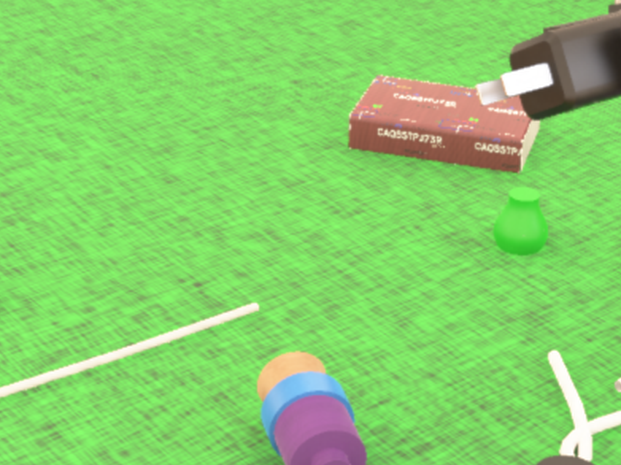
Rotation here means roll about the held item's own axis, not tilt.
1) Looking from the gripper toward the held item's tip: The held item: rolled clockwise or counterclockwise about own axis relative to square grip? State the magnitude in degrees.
11° clockwise
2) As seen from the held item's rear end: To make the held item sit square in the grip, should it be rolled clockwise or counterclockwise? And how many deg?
11° counterclockwise
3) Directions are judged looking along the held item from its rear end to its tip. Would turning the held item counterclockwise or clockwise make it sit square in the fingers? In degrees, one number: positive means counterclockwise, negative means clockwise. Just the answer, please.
11
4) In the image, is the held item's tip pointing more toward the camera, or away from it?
toward
